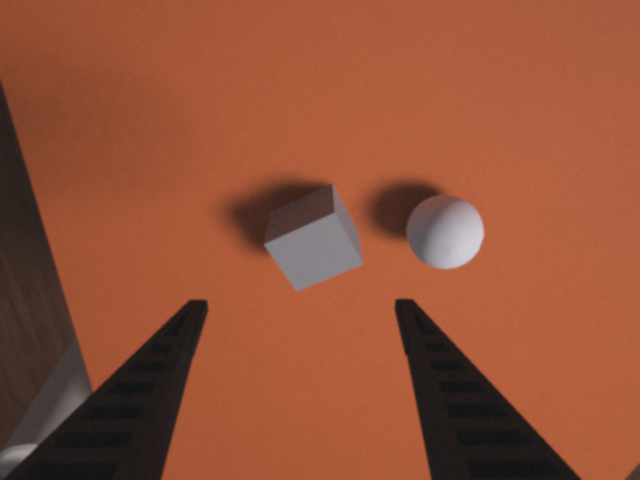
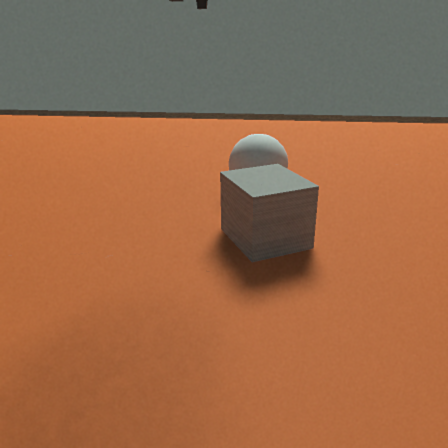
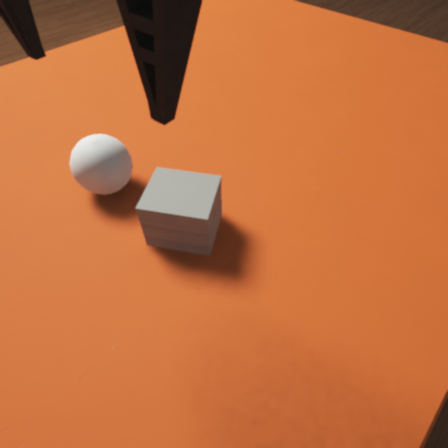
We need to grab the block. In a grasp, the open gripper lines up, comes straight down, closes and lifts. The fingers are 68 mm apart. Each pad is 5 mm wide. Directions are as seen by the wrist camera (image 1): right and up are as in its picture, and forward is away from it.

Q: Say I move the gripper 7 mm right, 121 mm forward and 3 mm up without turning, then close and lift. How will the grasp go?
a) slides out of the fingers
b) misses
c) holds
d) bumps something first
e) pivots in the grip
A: a

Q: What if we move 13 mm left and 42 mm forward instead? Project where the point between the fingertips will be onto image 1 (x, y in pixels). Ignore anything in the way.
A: (276, 290)

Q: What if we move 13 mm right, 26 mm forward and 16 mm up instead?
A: (335, 257)
